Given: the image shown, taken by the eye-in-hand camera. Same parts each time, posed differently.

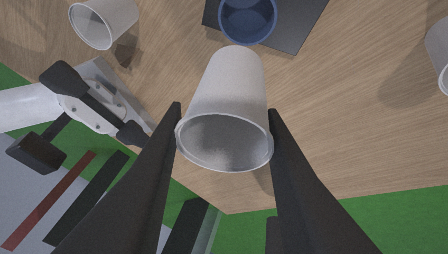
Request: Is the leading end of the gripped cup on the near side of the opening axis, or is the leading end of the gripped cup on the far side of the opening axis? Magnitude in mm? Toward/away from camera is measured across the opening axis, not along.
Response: far side, 4.5 mm
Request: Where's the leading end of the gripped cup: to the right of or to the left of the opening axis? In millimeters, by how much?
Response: left, 1.9 mm
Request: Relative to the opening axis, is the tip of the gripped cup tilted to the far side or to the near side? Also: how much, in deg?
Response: 0°

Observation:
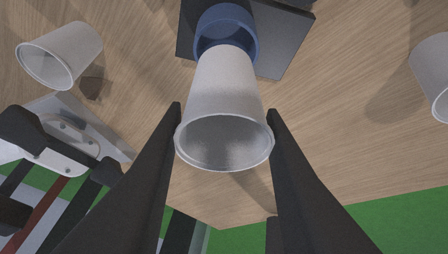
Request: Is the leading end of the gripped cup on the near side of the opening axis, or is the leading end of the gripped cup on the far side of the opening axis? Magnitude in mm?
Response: near side, 3.7 mm
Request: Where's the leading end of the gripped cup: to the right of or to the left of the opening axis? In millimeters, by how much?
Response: left, 0.7 mm
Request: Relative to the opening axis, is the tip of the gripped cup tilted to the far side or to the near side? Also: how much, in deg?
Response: 0°

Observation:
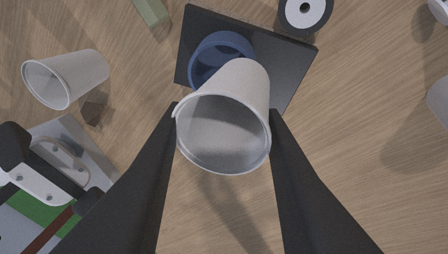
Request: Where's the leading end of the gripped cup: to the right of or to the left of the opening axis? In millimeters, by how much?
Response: right, 14.4 mm
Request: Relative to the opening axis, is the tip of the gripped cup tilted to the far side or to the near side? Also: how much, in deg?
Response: 0°

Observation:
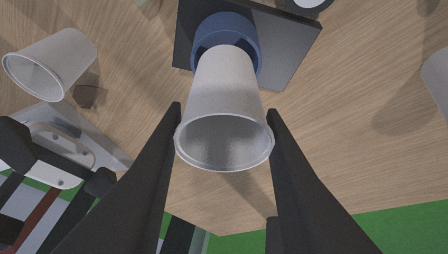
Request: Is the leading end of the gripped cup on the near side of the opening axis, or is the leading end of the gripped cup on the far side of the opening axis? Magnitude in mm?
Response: near side, 3.1 mm
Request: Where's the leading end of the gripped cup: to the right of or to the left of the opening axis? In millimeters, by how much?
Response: left, 0.4 mm
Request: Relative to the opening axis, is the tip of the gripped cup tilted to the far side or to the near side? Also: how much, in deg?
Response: 0°

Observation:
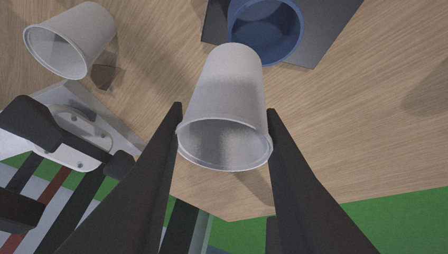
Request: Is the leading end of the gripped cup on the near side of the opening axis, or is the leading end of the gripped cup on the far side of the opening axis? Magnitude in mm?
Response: far side, 7.0 mm
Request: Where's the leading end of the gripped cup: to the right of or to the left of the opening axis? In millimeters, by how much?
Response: left, 20.7 mm

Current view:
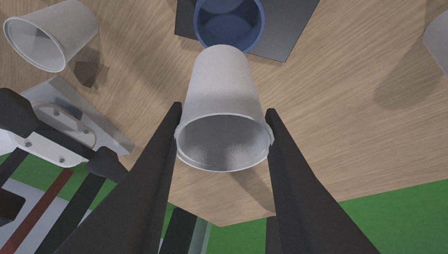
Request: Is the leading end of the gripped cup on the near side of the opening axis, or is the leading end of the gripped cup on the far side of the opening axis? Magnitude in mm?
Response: far side, 13.8 mm
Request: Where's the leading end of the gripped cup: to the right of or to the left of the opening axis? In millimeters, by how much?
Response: left, 4.5 mm
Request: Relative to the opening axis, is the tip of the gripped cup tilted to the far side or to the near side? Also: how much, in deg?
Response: 0°

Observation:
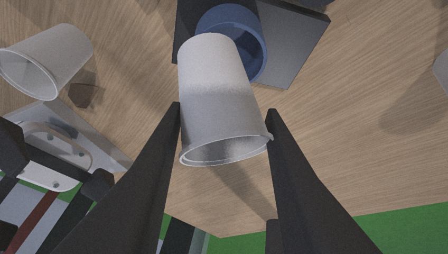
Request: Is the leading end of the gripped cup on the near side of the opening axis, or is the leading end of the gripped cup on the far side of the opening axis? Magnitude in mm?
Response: near side, 6.8 mm
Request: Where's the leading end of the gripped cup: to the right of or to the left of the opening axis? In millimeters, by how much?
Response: left, 12.8 mm
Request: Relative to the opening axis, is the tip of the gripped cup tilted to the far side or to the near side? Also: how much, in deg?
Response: near side, 18°

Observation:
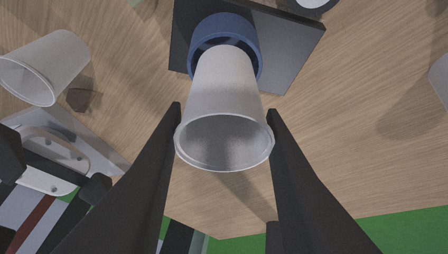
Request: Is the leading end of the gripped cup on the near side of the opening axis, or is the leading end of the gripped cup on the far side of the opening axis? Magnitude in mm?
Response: 0.0 mm
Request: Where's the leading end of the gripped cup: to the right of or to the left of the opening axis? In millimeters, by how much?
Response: 0.0 mm
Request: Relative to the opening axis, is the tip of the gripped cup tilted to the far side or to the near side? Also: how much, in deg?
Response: 0°
